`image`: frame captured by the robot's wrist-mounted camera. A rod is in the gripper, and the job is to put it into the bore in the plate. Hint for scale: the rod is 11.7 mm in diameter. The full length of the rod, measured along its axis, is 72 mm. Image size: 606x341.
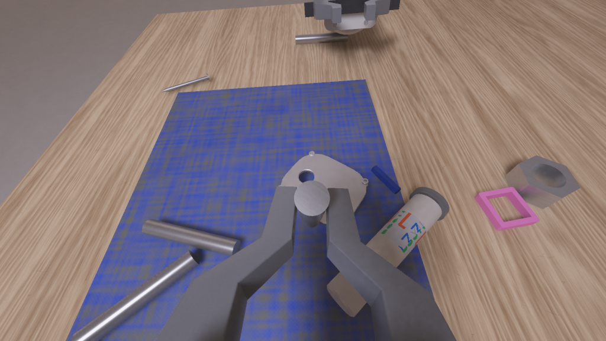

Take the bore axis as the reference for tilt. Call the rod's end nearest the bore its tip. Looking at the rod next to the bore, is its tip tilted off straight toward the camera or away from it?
Its tip is tilted off away from the camera.
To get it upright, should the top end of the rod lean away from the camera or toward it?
away
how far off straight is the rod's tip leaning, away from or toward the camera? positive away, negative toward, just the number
+19°
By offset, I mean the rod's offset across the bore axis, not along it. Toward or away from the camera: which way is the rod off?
Toward the camera
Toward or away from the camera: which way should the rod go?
Away from the camera
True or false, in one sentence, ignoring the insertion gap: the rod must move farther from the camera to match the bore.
True, it must move farther from the camera.
